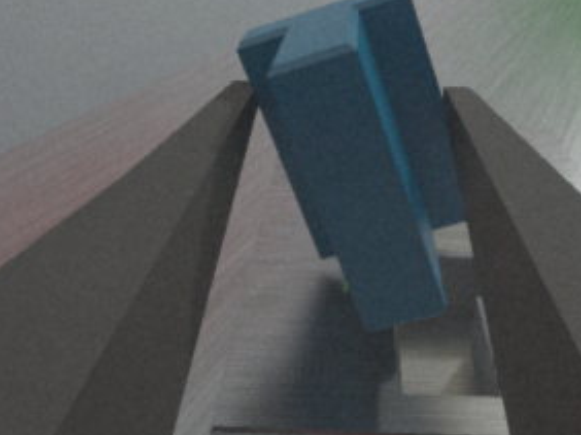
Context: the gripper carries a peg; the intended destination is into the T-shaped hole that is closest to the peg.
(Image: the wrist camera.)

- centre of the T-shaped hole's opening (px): (439, 312)
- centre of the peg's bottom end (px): (402, 264)
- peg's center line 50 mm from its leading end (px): (319, 34)
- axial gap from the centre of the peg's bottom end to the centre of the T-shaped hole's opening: 11 mm
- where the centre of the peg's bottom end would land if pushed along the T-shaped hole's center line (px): (399, 308)
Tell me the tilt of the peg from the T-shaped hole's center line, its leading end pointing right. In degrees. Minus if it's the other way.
+20
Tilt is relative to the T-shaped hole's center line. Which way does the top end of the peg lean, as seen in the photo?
Left
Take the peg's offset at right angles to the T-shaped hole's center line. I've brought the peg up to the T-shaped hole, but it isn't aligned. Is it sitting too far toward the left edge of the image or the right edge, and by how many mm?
The left edge, 8 mm
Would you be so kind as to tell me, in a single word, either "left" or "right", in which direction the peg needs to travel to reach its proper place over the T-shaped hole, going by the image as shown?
right
